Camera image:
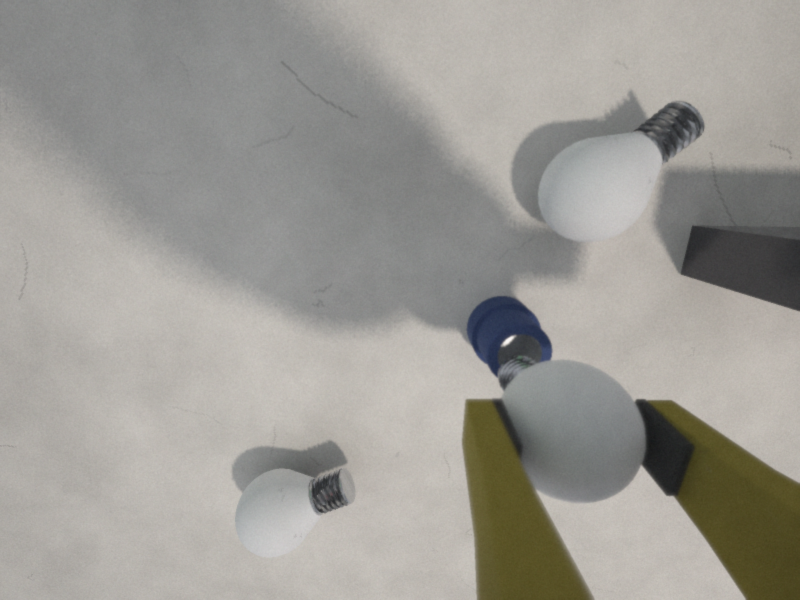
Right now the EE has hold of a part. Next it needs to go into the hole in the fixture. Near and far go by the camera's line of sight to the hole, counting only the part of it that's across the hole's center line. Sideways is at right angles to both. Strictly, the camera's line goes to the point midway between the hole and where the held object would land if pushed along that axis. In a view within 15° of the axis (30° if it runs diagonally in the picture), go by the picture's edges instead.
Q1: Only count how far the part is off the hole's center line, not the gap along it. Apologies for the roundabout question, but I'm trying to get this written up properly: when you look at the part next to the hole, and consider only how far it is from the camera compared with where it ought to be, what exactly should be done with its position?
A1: Move it closer to the camera

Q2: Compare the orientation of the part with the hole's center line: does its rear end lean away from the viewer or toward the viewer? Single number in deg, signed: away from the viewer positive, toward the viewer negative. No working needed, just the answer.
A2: -5

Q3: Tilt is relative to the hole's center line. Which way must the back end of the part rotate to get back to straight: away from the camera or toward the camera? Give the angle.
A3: Away from the camera, 5°

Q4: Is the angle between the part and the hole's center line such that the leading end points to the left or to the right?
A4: left

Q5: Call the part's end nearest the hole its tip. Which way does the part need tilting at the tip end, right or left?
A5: Right

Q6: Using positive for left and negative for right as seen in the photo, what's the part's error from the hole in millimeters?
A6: +4.0 mm

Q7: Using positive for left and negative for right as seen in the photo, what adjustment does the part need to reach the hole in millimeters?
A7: -4.0 mm

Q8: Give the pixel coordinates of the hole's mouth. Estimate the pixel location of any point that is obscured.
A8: (519, 355)

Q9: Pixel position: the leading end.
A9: (518, 374)

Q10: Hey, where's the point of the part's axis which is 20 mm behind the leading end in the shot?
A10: (544, 403)

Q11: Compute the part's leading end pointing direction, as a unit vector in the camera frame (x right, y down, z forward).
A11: [-0.03, -0.18, 0.98]

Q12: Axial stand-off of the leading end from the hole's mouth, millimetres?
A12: 4.6 mm

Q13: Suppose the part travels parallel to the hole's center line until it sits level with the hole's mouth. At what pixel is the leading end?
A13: (513, 368)
